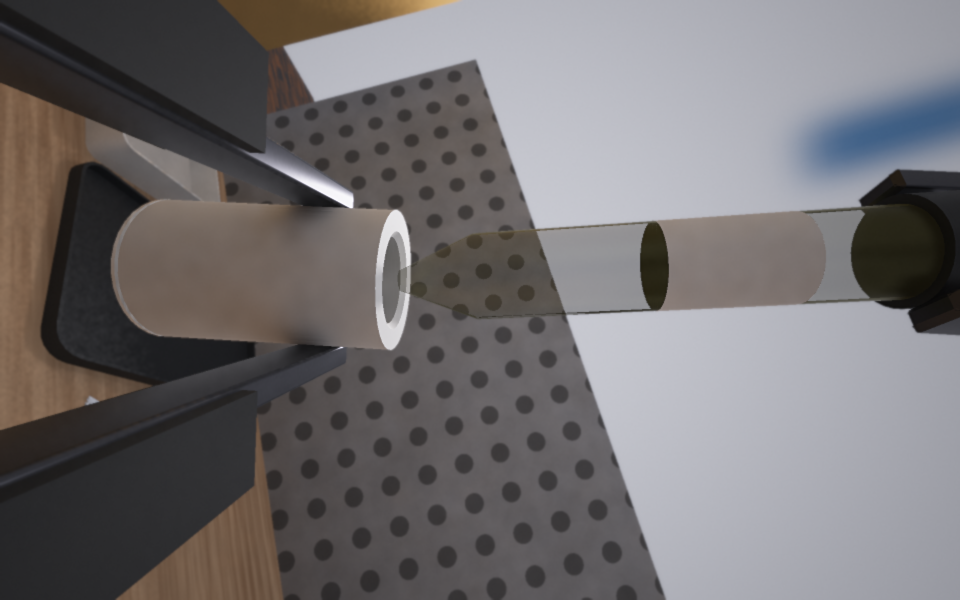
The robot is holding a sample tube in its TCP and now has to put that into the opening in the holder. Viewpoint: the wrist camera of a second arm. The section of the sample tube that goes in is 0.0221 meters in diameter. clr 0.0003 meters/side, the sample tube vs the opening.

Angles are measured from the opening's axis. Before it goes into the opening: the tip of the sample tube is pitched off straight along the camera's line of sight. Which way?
Away from the lens
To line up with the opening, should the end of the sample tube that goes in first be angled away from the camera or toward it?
toward
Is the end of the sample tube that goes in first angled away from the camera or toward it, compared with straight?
away
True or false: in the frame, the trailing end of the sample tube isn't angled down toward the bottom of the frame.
True
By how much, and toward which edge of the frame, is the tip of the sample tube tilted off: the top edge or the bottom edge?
6.1° toward the bottom edge
